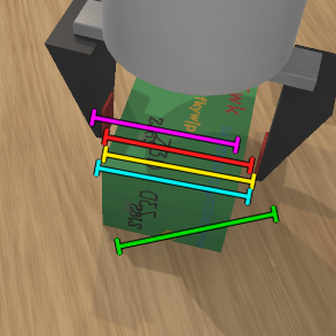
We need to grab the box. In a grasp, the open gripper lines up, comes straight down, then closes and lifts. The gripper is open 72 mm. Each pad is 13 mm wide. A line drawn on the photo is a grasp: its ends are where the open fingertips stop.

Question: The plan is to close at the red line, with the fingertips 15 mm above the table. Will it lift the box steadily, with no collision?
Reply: Yes
